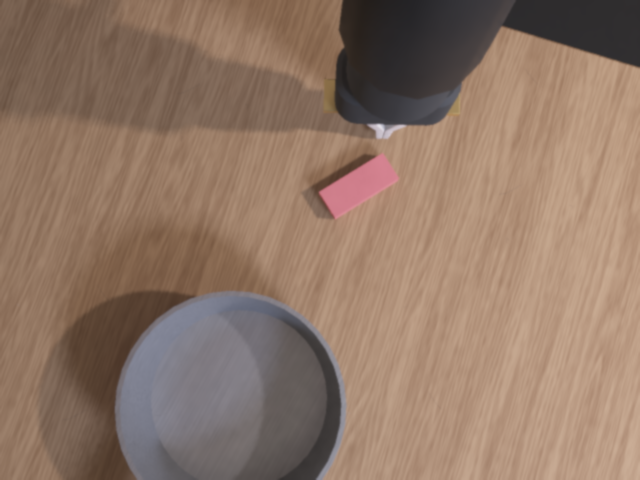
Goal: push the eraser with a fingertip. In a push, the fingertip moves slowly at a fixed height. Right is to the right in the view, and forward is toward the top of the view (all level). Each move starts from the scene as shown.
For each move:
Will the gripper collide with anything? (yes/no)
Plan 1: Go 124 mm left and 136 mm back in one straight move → yes
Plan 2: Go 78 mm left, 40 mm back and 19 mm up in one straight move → no
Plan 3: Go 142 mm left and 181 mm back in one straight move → yes
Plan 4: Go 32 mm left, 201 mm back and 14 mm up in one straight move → yes
